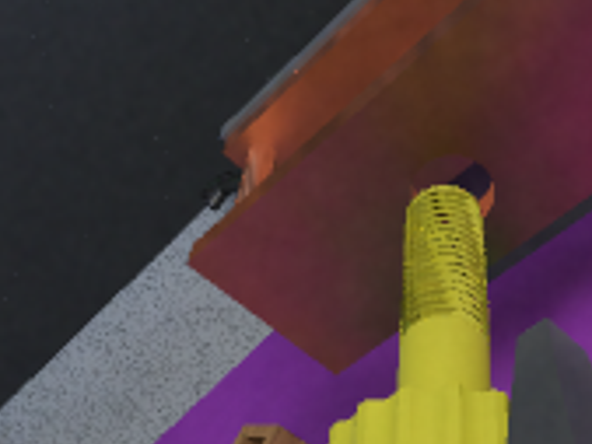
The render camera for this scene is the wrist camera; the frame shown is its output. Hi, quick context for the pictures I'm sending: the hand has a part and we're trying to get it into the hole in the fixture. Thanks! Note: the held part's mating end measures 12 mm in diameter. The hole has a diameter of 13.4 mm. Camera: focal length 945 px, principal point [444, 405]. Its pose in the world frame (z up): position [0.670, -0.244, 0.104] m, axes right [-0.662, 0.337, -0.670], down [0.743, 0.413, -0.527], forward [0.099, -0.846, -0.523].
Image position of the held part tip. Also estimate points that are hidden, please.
[444, 217]
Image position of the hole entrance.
[452, 193]
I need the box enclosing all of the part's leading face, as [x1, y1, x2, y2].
[407, 184, 482, 248]
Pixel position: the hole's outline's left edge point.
[409, 193]
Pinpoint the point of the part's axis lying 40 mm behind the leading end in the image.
[444, 401]
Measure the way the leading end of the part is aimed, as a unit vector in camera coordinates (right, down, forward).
[0.00, -0.70, 0.71]
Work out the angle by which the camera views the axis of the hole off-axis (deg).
32 degrees
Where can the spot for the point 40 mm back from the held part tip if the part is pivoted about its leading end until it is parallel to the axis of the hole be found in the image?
[444, 401]
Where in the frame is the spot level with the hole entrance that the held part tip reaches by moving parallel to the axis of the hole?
[444, 194]
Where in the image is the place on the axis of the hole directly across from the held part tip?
[452, 216]
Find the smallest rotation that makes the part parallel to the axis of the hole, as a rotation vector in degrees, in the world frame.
[0, 0, 0]
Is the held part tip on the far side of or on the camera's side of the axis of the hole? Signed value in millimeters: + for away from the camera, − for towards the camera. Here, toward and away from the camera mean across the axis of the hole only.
+0.2
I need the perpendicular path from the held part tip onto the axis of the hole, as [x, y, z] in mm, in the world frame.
[-0.9, 0.5, -0.6]
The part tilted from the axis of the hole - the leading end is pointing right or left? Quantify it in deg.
0 degrees
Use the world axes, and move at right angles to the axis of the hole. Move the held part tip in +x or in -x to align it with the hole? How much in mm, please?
-x, 0.9 mm
